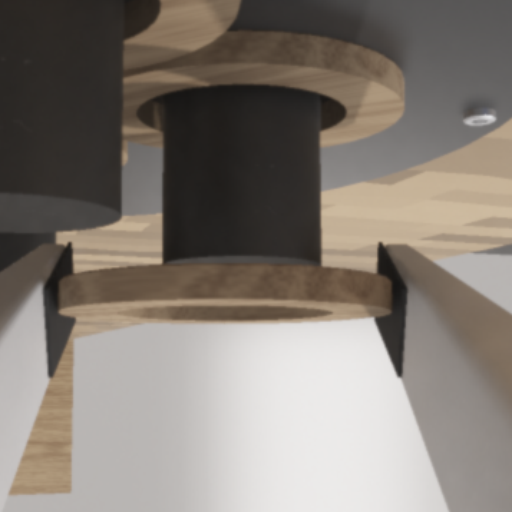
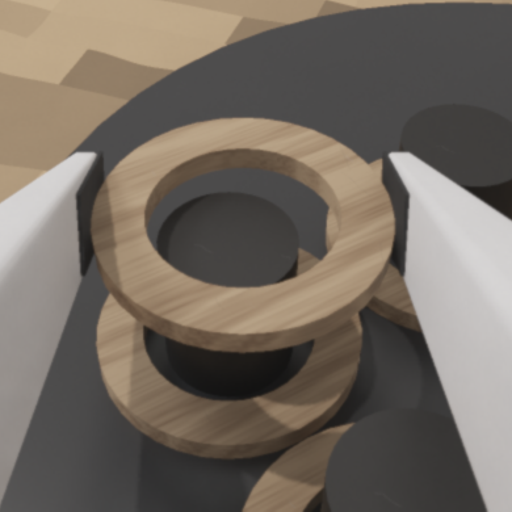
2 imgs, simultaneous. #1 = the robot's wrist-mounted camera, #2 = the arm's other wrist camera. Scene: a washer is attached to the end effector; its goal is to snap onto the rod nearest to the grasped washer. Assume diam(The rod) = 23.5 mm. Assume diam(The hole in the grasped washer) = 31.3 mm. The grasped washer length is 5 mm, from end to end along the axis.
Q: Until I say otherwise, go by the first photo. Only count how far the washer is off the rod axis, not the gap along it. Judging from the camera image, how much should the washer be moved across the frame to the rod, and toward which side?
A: 2 mm toward the right
